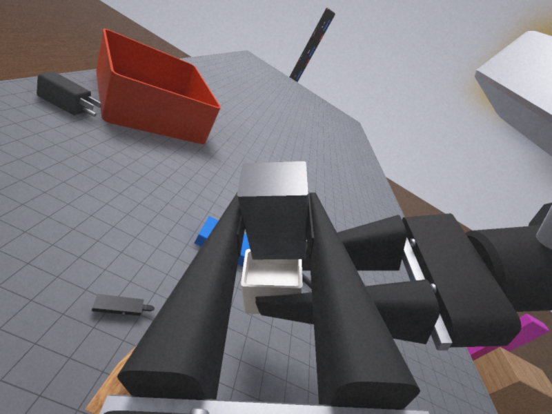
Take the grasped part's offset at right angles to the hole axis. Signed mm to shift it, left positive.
3.9 mm

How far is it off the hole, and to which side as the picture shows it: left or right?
3.9 mm to the right

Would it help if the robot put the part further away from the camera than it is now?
No

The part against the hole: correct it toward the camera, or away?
toward the camera

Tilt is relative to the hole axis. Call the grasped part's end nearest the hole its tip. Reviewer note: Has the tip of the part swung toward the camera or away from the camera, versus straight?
The tip has swung 7° away from the camera.

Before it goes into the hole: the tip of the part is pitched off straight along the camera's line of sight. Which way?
Away from the lens

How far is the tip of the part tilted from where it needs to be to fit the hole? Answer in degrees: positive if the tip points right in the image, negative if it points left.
+4°

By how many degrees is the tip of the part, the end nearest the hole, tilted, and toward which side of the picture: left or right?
4° to the right

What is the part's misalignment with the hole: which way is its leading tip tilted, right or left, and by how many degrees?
Right, 4 degrees
